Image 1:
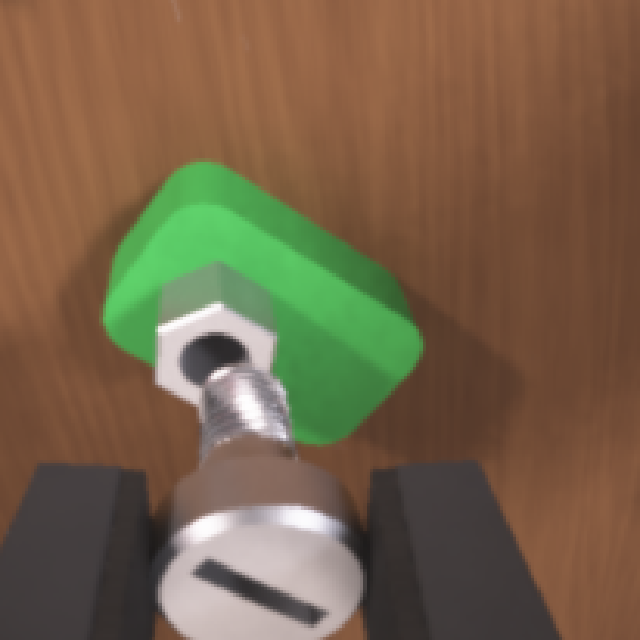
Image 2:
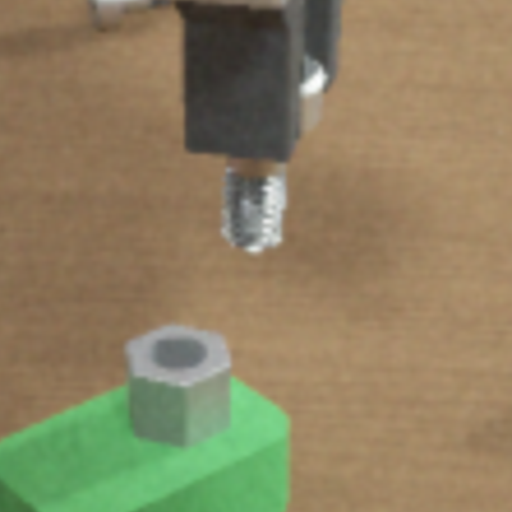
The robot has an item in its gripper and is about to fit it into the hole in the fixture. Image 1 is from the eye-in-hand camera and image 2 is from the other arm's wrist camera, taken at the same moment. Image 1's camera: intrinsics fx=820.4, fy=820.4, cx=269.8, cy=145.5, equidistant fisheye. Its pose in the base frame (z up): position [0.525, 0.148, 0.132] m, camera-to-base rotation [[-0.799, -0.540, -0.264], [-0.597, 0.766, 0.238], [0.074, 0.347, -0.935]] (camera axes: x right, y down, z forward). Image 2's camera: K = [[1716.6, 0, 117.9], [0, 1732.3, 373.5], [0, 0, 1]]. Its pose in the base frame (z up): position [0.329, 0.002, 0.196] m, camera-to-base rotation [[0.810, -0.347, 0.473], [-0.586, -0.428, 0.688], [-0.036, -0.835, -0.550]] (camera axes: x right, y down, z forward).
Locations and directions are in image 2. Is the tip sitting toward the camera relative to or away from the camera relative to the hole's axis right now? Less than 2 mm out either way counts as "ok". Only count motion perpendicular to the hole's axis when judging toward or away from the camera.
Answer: toward
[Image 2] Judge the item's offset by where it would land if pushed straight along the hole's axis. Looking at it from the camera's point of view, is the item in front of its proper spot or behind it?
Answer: front
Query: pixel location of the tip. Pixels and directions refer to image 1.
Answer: [242, 398]
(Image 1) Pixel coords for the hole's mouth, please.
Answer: [215, 362]
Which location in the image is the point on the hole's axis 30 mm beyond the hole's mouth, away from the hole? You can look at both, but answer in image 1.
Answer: [219, 504]
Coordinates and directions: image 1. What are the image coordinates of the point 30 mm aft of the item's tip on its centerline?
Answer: [262, 594]
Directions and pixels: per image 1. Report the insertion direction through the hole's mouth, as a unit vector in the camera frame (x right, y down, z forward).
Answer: [-0.07, -0.35, 0.93]
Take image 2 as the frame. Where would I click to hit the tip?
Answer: [251, 236]
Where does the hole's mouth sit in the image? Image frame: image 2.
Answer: [177, 352]
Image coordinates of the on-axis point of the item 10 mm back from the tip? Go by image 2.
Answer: [254, 182]
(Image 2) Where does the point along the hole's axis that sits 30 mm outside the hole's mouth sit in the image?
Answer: [174, 200]
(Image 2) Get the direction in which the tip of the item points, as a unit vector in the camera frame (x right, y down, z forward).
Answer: [-0.02, 0.82, 0.57]
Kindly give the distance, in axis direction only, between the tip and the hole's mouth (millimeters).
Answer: 26.8 mm
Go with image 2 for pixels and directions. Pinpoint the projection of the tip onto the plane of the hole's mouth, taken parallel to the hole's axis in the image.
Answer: [249, 372]
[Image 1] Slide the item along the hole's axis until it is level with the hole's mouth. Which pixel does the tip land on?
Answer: [233, 281]
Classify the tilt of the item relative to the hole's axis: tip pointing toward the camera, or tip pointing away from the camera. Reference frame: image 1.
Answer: away
